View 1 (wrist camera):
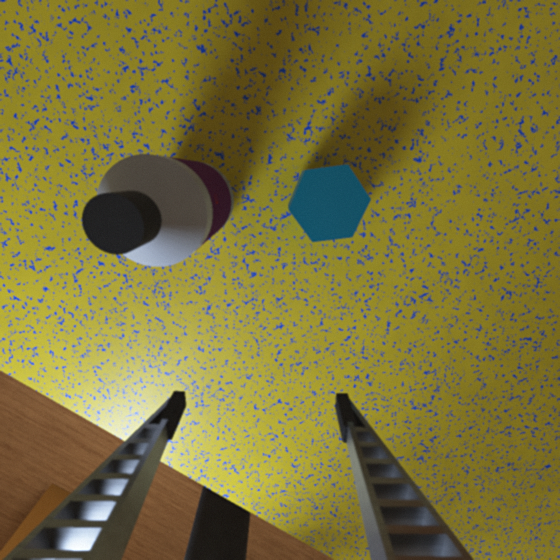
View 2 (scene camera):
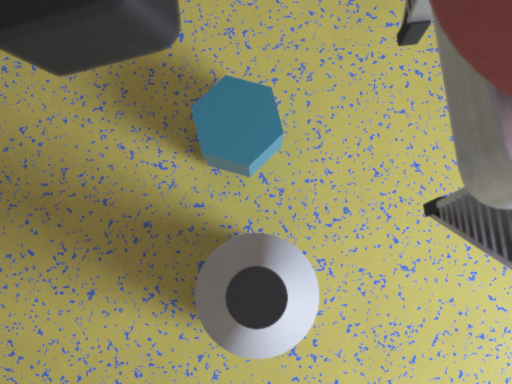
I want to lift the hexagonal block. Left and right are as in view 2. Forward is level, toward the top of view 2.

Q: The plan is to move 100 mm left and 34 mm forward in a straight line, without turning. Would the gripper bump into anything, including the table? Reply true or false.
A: false
